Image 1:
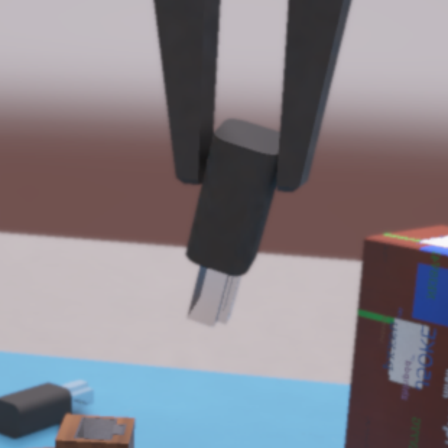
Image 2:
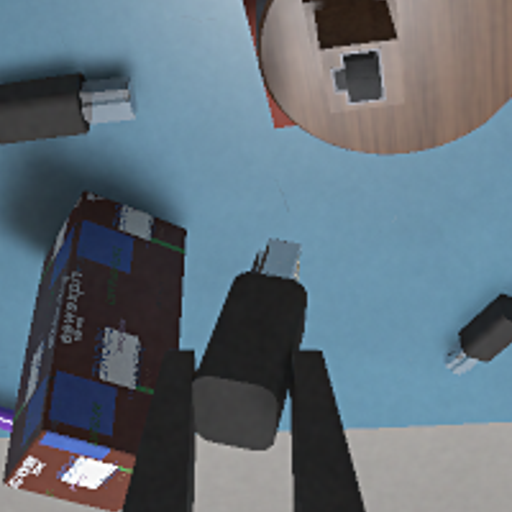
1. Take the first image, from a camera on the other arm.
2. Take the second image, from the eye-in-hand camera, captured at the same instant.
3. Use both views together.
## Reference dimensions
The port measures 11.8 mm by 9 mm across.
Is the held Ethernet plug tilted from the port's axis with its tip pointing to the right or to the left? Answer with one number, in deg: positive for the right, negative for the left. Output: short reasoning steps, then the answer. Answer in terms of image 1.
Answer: Tip at (206, 313)
30 mm back along its center line: (236, 196)
If it were straight, that would be at (212, 184)
The difference has a component of 22.5 px to the right
At about 4.46 px/mm, that's 22.5 / 4.46 = 5.0 mm
Its back end leans asin(5.0 / 30) = 10° that way, so its tip points to the left
=> -10
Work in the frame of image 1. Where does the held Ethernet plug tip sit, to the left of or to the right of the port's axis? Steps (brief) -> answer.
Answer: Tip at (206, 313), port at (96, 428)
Gap along the axis ≈ 18.7 mm
Pushed straight in, it lands at (202, 388)
Its miss has a component of 104.7 px to the right
Scale that way ≈ 4.4 px/mm
Offset = 104.7 / 4.4 = 23.8 mm
=> Right
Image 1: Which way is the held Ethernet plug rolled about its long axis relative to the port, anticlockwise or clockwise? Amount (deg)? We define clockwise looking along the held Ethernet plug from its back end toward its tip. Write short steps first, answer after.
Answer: Across its tip, its midline runs from (188, 307) to (223, 319)
Matched to the port, that would run from (188, 309) to (224, 317)
So it's rolled about 12° clockwise
=> 12° clockwise
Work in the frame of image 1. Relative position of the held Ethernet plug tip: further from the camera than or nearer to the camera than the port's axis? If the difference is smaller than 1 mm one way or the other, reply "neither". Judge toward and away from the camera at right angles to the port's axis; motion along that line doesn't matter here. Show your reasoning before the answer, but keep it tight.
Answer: Image 1: tip at (206, 313), port at (96, 428)
Image 2: tip at (283, 262), port at (363, 77)
Let g be the gap along the axis, d the offset away from image 1's camera, and s the offset to the right in image 1
s ≈ 23.8 mm
In image 1 it looks 27.4 mm out along the axis: 0.94 g + 0.35 d - 0.02 s = 27.4
In image 2 it looks 34.9 mm out along the axis: 0.58 g + 0.82 d = 34.9
Solving: g = 18.7 mm, d = 29.3 mm
=> Further
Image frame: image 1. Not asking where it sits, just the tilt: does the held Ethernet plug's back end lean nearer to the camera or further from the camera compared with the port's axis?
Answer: Nearer
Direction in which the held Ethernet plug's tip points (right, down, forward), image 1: [-0.23, 0.82, 0.53]
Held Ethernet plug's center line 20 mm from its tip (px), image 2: (263, 323)
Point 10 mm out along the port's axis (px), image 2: (369, 107)
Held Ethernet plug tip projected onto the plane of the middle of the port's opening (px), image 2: (281, 201)
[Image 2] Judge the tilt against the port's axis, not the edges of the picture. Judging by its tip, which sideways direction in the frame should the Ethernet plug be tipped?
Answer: Left
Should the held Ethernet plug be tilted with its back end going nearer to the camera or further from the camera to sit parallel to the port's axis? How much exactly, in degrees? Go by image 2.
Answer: 14° further
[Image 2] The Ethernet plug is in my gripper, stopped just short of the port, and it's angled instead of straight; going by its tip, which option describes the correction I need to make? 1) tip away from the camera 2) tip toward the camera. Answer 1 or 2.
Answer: 2
